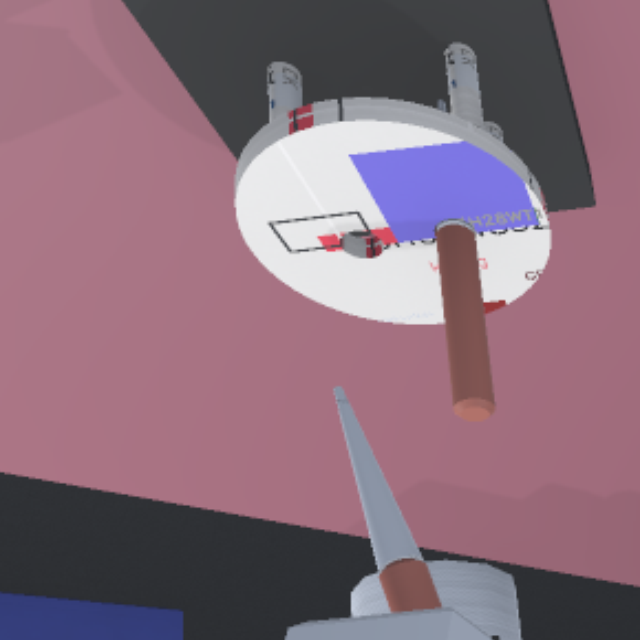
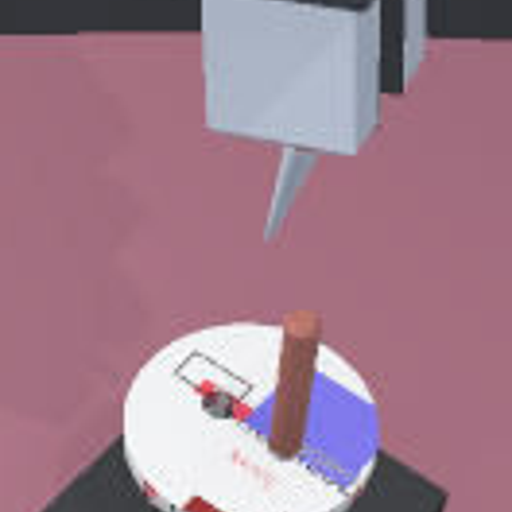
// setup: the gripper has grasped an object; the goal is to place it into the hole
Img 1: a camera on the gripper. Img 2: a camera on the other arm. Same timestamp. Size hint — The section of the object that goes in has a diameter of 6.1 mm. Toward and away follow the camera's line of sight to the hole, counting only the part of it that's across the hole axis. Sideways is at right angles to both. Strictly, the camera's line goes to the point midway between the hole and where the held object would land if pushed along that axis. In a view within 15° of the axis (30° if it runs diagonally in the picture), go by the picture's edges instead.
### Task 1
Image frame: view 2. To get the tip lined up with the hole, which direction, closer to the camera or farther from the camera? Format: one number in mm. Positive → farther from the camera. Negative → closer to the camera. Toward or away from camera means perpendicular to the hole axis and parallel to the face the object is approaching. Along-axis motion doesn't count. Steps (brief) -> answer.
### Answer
View 2: tip at [267, 238], hole at [219, 404]
View 1: tip at [337, 388], hole at [362, 244]
Let g be the gap along the axis, d the offset away from view 2's camera, and s the offset to the right in view 2
s ≈ 6.0 mm
In view 2 it looks 30.5 mm out along the axis: 0.61 g + 0.79 d - 0.01 s = 30.5
In view 1 it looks 20.6 mm out along the axis: 0.76 g - 0.39 d - 0.52 s = 20.6
Solving: g = 36.6 mm, d = 10.4 mm
Final answer: -10.4
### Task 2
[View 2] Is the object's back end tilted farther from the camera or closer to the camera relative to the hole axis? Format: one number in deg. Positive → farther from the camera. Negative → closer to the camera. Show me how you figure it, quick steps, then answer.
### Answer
Tip at [267, 238]
20 mm back along its center line: [291, 175]
If it were straight, that would be at [276, 158]
The difference has a component of 13.9 px closer to the camera
At about 4.02 px/mm, that's 13.9 / 4.02 = 3.5 mm
Its back end leans asin(3.5 / 20) = 10° that way, so its tip points farther from the camera
Final answer: -10
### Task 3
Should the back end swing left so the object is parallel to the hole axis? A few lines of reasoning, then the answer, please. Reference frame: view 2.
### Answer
Tip at [267, 238]
20 mm back along its center line: [291, 175]
If it were straight, that would be at [276, 158]
The difference has a component of 16.9 px right
At about 5.91 px/mm, that's 16.9 / 5.91 = 2.9 mm
Its back end leans asin(2.9 / 20) = 8° that way, so its tip points left
Final answer: yes
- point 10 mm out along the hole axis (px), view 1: [365, 292]
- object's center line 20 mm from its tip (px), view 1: [379, 504]
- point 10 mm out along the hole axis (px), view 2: [222, 372]
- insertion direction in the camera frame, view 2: [-0.03, 0.55, 0.84]
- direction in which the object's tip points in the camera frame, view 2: [-0.15, 0.38, 0.91]
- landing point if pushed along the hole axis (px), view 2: [254, 366]
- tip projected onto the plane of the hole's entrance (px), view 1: [326, 194]
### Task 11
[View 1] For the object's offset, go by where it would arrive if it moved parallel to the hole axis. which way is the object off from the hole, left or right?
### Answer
left
